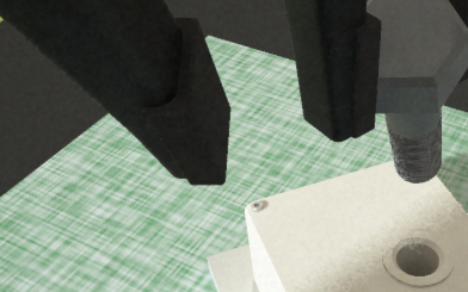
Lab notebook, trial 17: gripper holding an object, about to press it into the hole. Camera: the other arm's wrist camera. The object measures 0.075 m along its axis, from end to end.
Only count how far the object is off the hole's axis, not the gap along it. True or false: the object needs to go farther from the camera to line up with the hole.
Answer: False
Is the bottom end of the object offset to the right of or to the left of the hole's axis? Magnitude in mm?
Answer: Left, 4.8 mm
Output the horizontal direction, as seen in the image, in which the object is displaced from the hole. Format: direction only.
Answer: left
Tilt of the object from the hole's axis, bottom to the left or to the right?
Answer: Right
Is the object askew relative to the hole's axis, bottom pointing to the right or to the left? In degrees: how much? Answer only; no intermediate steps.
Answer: Right, 4°
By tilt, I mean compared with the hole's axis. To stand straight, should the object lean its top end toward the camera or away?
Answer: away
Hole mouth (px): (418, 256)
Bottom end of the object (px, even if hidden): (417, 162)
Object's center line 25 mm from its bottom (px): (414, 130)
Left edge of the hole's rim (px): (396, 253)
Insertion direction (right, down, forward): [-0.02, 0.70, 0.72]
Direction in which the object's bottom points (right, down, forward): [0.14, 0.30, 0.94]
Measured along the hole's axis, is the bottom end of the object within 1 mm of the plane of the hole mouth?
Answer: No
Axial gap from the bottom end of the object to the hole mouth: 46.4 mm
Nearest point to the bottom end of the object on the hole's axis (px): (431, 166)
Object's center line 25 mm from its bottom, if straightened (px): (425, 99)
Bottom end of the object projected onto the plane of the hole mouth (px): (406, 252)
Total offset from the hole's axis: 4.9 mm
